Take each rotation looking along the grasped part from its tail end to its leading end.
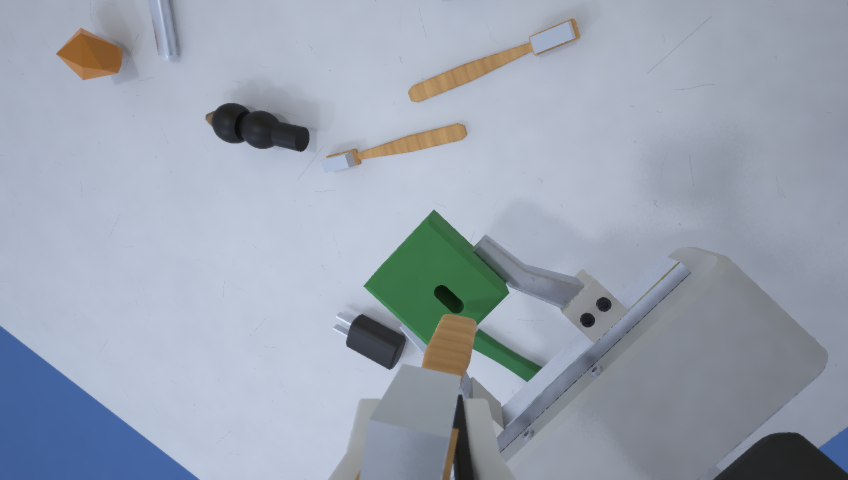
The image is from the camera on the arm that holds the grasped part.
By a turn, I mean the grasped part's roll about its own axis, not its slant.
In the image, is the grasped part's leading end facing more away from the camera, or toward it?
away
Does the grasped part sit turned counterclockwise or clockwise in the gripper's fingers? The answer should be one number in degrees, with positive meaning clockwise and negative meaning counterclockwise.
9.7
